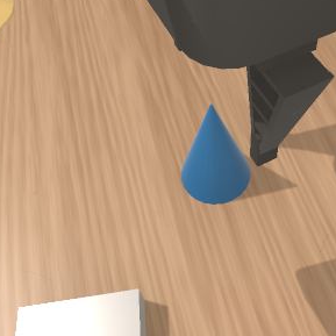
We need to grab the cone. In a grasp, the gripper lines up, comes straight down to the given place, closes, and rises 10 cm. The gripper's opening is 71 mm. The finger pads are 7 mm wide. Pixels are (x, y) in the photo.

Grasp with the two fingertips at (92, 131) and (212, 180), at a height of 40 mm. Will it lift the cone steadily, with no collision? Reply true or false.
false
